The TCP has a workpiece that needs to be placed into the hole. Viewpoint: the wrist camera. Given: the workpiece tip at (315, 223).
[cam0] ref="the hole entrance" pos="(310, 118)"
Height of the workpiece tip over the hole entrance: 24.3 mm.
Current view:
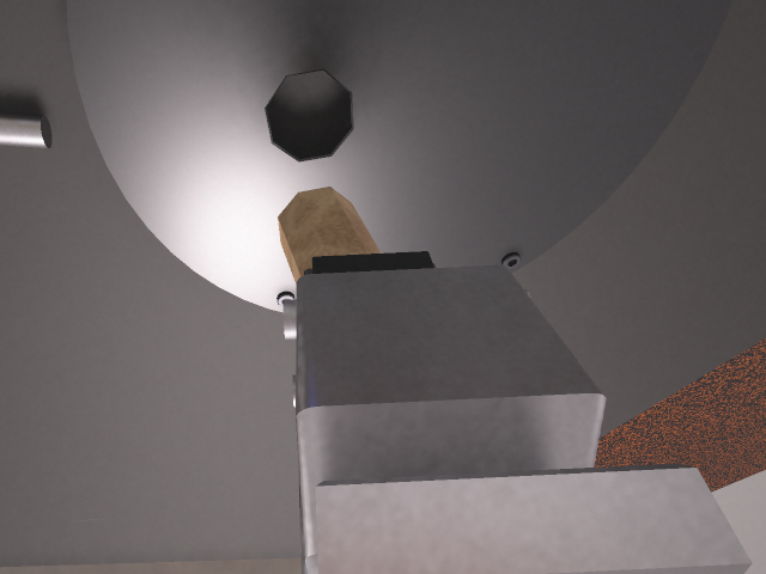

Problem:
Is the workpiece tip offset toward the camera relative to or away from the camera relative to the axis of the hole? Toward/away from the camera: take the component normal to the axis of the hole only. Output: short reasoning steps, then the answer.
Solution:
Tip at (315, 223), hole at (310, 118)
Gap along the axis ≈ 24.3 mm
Pushed straight in, it lands at (304, 171)
Its miss has a component of 48.7 px away from the camera
Scale that way ≈ 3.55 px/mm
Offset = 48.7 / 3.55 = 13.7 mm
Answer: away
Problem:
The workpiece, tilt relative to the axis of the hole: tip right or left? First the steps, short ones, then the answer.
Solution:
Tip at (315, 223)
10 mm back along its center line: (326, 247)
If it were straight, that would be at (320, 248)
The difference has a component of 6.2 px right
At about 4.22 px/mm, that's 6.2 / 4.22 = 1.5 mm
Its rear end leans asin(1.5 / 10) = 9° that way, so its tip points left
Answer: left
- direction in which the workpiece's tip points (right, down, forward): [-0.27, -0.74, 0.61]
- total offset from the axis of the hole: 14.6 mm
